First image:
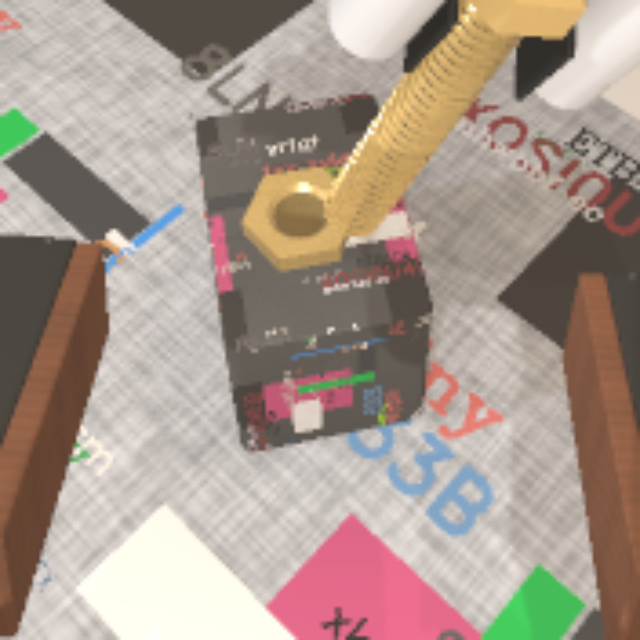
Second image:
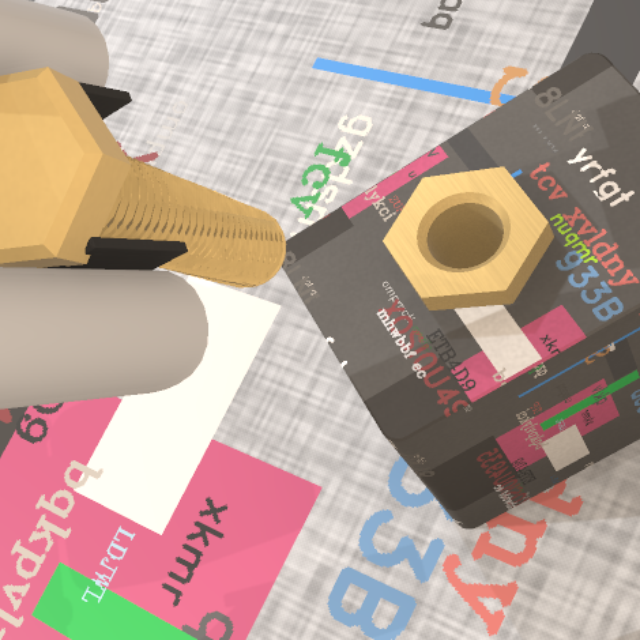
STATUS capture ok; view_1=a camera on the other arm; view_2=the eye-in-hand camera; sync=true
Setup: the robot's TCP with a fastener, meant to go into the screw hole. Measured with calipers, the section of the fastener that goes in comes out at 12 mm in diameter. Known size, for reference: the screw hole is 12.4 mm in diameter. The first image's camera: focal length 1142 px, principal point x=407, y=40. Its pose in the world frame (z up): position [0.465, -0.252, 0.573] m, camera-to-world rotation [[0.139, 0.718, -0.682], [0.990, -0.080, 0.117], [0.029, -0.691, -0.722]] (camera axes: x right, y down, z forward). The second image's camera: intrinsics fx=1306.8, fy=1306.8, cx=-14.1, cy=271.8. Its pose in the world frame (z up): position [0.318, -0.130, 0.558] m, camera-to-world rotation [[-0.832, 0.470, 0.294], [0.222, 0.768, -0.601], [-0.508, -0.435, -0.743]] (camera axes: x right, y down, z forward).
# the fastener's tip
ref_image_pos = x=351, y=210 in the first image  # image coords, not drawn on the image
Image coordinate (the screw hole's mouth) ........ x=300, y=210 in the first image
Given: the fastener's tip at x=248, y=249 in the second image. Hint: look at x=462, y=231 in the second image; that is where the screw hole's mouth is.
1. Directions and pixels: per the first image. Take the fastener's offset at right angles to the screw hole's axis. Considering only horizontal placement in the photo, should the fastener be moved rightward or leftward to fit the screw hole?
It should be moved leftward.

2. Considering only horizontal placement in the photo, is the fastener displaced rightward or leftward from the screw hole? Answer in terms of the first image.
It's displaced rightward.

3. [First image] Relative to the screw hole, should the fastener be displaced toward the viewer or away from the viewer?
Away from the viewer

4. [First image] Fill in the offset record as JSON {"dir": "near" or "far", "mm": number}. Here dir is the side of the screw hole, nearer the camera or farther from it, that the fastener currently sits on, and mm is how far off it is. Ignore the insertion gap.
{"dir": "near", "mm": 27.6}

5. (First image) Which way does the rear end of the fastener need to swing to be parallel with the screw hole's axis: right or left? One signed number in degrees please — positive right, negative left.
-20

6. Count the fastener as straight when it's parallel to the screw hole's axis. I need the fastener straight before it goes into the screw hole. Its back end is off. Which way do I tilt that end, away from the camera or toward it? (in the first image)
Away from the camera.

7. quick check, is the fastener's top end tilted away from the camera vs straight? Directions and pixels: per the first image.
no

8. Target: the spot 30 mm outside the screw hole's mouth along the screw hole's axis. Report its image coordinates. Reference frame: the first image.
x=295, y=126

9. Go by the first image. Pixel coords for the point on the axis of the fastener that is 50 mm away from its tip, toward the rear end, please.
x=461, y=55

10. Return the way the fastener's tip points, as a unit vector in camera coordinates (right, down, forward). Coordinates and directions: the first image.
[-0.38, 0.59, 0.71]

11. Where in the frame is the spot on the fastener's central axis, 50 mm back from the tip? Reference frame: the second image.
x=107, y=202

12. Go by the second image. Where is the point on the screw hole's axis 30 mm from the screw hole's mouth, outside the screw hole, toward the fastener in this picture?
x=415, y=140

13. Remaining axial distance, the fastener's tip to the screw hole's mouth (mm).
38.2 mm

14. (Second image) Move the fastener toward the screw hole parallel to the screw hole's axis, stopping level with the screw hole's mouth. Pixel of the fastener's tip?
x=329, y=350

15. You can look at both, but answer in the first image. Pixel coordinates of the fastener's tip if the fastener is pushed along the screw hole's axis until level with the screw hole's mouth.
x=352, y=316

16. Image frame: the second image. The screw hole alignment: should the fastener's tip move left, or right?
right
